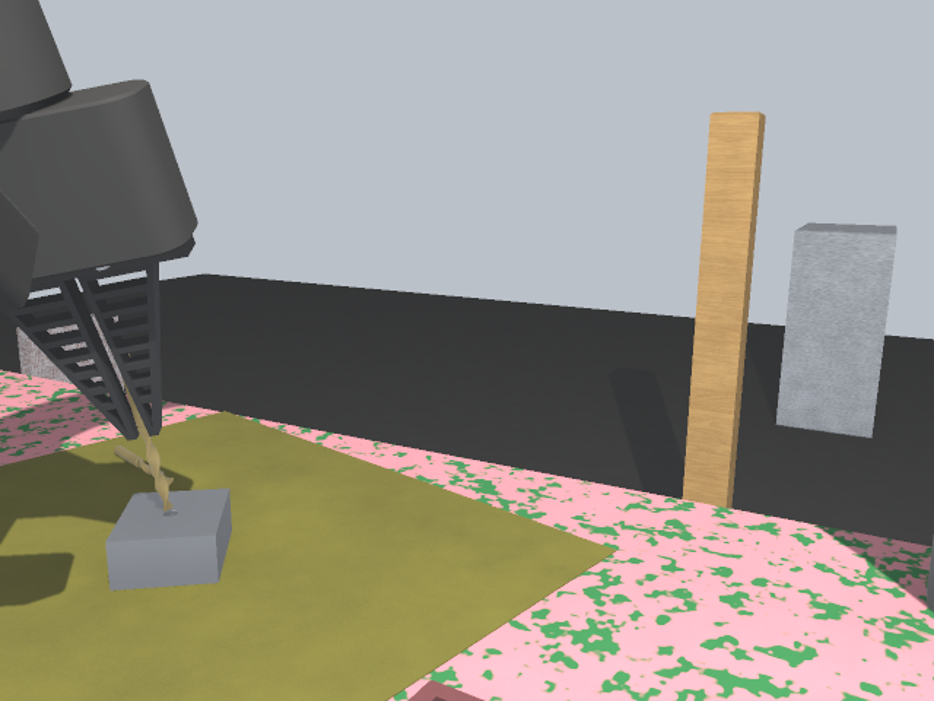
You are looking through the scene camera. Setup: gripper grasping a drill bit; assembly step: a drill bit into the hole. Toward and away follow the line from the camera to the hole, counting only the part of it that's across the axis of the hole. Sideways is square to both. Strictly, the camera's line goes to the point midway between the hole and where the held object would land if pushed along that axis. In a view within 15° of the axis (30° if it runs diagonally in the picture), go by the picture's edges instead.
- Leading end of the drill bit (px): (168, 508)
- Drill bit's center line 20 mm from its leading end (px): (155, 465)
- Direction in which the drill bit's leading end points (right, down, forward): [0.18, 0.95, 0.23]
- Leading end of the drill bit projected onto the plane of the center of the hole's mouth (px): (168, 513)
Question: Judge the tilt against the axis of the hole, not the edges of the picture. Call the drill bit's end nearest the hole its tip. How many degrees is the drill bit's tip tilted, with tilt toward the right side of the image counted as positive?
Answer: 11°
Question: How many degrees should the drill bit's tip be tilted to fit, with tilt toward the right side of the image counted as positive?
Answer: -11°
